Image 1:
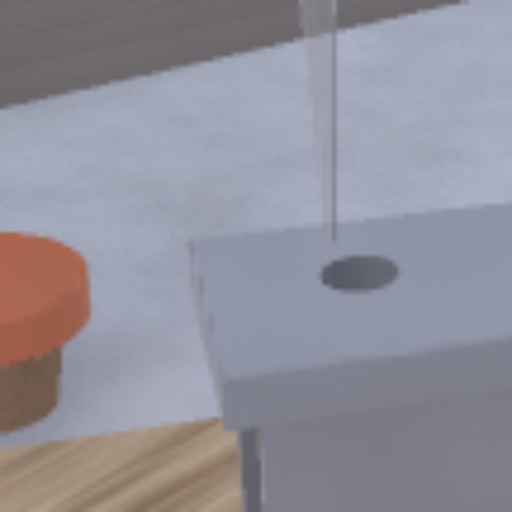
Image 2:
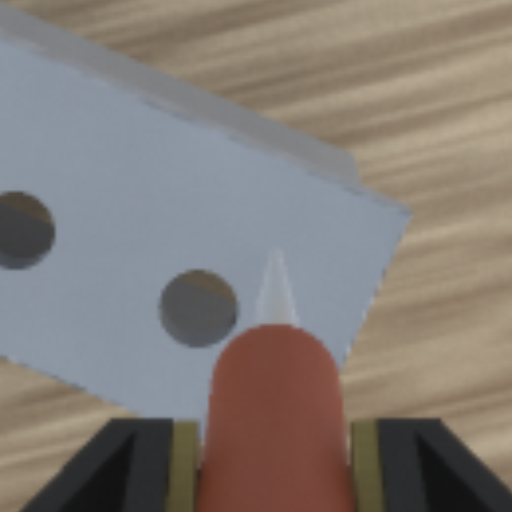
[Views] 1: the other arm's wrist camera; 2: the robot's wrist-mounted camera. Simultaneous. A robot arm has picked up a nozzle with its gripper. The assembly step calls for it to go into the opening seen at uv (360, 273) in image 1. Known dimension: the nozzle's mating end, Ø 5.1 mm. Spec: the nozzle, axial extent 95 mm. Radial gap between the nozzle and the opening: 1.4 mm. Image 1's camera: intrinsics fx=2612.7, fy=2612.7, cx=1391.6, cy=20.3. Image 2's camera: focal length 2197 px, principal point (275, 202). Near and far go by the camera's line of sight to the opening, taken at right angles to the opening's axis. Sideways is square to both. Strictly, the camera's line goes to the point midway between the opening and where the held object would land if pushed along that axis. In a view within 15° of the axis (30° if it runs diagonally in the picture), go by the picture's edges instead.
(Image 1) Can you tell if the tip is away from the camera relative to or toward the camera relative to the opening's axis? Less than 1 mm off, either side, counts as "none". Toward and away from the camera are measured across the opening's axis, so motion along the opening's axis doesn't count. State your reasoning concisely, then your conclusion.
Tip at (330, 242), opening at (360, 273)
Gap along the axis ≈ 9.4 mm
Pushed straight in, it lands at (333, 323)
Its miss has a component of 48.5 px toward the camera
Scale that way ≈ 4.8 px/mm
Offset = 48.5 / 4.8 = 10.1 mm
=> toward
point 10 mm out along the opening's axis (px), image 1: (356, 188)
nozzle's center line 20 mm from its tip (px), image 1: (320, 59)
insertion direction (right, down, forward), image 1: [-0.12, 0.91, 0.39]
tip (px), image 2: (275, 253)
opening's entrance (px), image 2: (198, 309)
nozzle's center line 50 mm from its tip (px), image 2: (275, 388)
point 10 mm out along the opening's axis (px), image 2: (194, 330)
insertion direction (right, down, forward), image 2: [0.00, -0.15, 0.99]
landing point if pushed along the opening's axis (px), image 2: (275, 236)

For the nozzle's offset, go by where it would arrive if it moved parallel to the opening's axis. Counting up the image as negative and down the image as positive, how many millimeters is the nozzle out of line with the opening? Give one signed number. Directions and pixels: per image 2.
-7.2 mm
